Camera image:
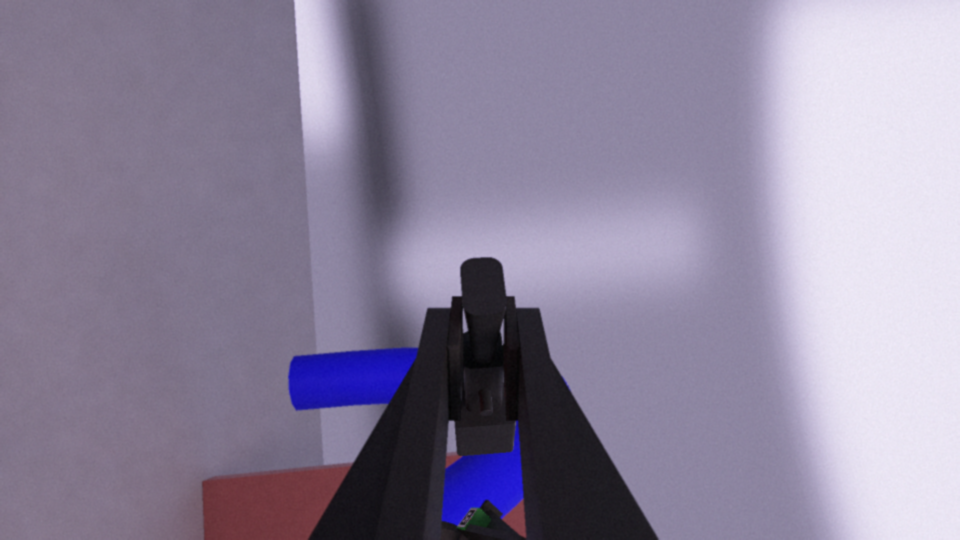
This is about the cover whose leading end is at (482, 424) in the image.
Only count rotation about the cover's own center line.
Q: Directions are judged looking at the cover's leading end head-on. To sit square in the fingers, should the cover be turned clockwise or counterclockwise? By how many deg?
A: counterclockwise, 4.6 degrees
